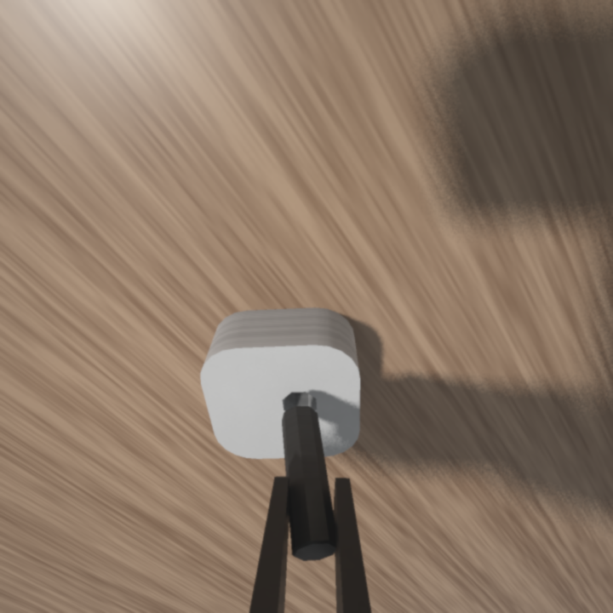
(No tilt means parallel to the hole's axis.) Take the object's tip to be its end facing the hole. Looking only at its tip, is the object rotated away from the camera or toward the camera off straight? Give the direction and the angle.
Toward the camera, 7°
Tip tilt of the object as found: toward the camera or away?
As found, the tip is tilted 7° toward the camera.
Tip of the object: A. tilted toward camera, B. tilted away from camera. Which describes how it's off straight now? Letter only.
A
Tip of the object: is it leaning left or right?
Left.
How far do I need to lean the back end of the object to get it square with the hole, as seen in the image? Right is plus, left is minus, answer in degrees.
-8°
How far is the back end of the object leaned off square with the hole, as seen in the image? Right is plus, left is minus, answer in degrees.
8°
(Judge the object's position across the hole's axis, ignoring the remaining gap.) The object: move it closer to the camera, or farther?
Farther
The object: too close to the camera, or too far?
Too close
